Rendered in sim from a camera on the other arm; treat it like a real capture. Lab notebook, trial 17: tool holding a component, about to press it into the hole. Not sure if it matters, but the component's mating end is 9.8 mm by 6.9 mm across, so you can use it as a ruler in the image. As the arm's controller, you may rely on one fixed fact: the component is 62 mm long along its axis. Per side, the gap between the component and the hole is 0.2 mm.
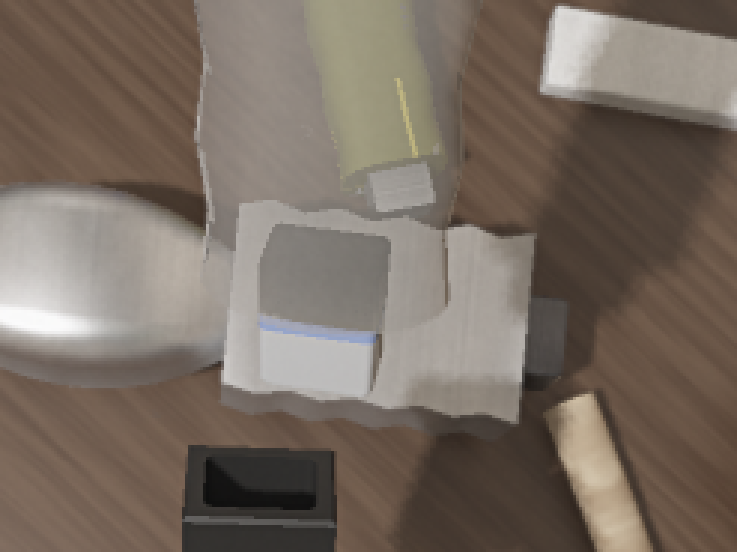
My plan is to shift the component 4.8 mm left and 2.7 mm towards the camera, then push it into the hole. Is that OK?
No. Twist the component 11° counterclockwise, as seen from its back end. Then make that move, and slide it straight in.

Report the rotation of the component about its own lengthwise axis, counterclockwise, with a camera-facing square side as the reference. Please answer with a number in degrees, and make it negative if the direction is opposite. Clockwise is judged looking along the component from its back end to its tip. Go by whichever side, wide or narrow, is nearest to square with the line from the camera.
-9
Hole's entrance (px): (260, 482)
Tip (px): (321, 367)
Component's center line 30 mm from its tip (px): (334, 16)
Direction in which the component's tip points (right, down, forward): [-0.04, 0.68, 0.73]
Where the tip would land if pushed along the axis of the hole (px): (315, 465)
